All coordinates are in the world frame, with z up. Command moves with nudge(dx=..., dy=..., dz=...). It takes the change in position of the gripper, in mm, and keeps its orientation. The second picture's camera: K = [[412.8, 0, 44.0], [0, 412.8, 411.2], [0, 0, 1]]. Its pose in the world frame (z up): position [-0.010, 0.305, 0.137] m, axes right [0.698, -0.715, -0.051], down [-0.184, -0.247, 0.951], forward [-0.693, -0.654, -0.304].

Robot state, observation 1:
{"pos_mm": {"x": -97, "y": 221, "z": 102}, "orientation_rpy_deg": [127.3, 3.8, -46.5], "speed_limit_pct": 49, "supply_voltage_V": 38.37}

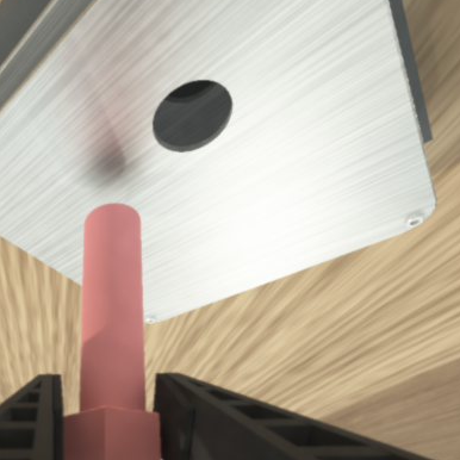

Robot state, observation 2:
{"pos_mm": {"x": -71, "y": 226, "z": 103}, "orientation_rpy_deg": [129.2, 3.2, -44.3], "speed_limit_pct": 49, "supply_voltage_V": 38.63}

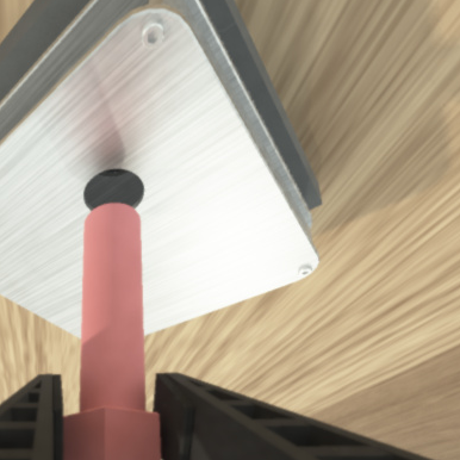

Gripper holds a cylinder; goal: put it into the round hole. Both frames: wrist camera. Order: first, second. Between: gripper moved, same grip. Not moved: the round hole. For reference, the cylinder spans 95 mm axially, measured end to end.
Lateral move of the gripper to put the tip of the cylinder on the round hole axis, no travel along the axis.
nudge(dx=0, dy=0, dz=0)
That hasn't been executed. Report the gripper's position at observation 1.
{"x": -97, "y": 221, "z": 102}
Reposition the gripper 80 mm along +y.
nudge(dx=0, dy=80, dz=0)
